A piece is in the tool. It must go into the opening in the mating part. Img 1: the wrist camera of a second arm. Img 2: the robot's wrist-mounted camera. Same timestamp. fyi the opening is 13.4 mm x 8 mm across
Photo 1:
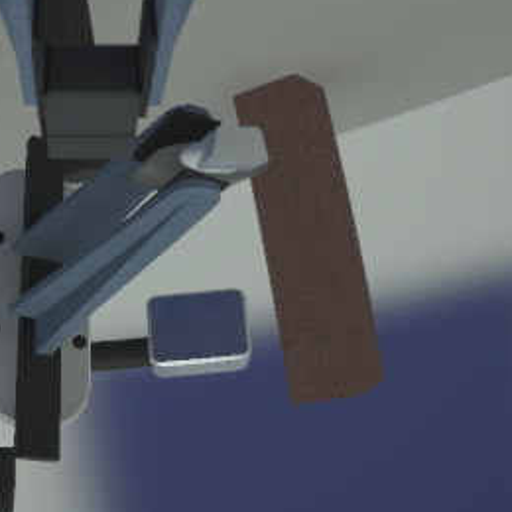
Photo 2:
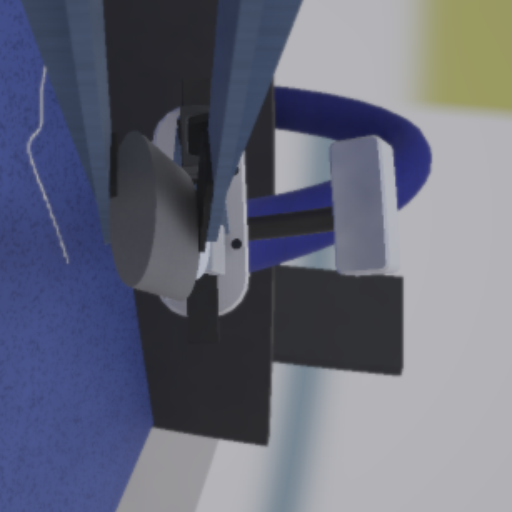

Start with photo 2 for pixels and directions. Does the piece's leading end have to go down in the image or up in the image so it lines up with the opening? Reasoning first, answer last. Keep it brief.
Tip at [210, 251], opening at [202, 134]
Gap along the axis ≈ 2.2 mm
Pushed straight in, it lands at [210, 252]
Its miss has a component of 118.2 px down in the image
Scale that way ≈ 3.76 px/mm
Offset = 118.2 / 3.76 = 31.4 mm
Answer: up
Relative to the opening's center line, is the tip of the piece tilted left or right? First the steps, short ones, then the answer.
Tip at [210, 251]
30 mm back along its center line: [168, 227]
If it were straight, that would be at [213, 238]
The difference has a component of 44.9 px left
At about 4.79 px/mm, that's 44.9 / 4.79 = 9.4 mm
Its back end leans asin(9.4 / 30) = 18° that way, so its tip points right
Answer: right
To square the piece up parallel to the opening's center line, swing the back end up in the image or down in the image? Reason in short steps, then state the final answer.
Tip at [210, 251]
30 mm back along its center line: [168, 227]
If it were straight, that would be at [213, 238]
The difference has a component of 12.2 px up in the image
At about 4.75 px/mm, that's 12.2 / 4.75 = 2.6 mm
Its back end leans asin(2.6 / 30) = 5° that way, so its tip points down in the image
Answer: down
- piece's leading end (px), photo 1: [239, 143]
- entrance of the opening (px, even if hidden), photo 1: [90, 134]
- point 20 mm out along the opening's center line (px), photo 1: [89, 176]
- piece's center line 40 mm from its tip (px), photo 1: [194, 171]
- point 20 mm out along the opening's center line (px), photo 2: [202, 111]
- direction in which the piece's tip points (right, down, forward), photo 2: [0.35, 0.22, 0.91]
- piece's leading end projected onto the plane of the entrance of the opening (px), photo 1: [241, 138]
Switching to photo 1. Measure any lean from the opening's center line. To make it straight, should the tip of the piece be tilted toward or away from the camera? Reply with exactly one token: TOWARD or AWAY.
AWAY
